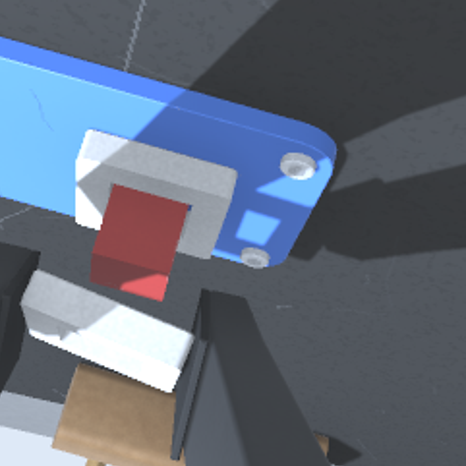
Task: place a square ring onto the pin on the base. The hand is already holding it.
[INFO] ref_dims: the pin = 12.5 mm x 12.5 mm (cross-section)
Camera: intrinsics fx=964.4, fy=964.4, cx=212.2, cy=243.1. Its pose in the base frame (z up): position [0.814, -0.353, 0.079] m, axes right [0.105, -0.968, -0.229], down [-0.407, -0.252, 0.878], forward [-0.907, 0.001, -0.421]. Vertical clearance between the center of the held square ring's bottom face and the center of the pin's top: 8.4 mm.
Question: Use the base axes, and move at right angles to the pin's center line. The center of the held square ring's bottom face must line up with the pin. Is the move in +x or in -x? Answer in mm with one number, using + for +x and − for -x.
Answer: -3

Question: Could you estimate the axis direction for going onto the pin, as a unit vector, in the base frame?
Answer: [0.00, 0.00, -1.00]

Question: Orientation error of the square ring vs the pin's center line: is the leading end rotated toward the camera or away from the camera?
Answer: toward

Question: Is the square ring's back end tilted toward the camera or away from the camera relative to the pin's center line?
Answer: away

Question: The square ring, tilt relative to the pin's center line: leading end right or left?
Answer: right

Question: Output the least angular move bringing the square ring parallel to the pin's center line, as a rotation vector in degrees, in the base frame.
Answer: [8, 7, 0]

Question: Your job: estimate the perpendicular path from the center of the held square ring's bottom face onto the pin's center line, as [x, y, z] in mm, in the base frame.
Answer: [-3.4, 0.1, 0.0]

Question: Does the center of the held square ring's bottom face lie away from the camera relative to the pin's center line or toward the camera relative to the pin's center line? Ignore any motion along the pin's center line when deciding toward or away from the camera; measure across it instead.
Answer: toward

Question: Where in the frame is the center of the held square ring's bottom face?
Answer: [114, 318]

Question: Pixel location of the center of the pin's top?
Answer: [128, 278]

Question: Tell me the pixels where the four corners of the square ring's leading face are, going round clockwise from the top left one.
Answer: [34, 267], [196, 334], [182, 362], [45, 305]

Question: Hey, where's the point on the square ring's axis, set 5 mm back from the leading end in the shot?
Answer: [101, 348]

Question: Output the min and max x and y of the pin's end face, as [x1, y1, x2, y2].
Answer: [89, 252, 169, 301]

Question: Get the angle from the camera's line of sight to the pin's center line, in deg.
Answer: 68°

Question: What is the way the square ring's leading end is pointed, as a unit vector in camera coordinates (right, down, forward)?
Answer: [0.37, -0.88, 0.30]

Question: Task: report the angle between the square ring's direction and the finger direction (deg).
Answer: 59°

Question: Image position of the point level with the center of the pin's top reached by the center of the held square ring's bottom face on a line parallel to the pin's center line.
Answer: [129, 270]

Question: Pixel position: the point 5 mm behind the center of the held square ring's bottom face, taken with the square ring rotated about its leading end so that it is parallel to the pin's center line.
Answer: [105, 348]

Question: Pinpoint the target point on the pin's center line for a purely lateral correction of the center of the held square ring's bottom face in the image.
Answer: [114, 325]
